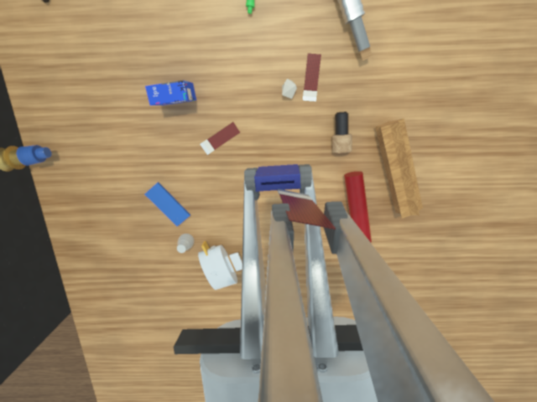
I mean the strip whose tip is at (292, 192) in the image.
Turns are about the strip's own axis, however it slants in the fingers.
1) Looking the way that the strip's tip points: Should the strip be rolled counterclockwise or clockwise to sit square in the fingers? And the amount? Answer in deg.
Counterclockwise, 14 deg
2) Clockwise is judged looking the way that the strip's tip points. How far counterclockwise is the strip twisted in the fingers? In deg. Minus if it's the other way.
-14
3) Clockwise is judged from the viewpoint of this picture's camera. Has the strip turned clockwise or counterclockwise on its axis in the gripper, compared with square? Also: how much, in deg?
Clockwise, 14 deg
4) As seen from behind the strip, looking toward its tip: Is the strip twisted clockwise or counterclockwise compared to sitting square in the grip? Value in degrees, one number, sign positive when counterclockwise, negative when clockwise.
-14
